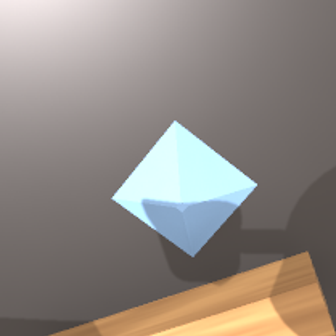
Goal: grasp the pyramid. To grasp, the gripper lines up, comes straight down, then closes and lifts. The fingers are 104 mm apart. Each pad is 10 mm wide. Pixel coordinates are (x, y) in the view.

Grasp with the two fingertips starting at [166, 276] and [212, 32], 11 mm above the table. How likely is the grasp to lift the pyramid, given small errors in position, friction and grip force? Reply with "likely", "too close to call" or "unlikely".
unlikely
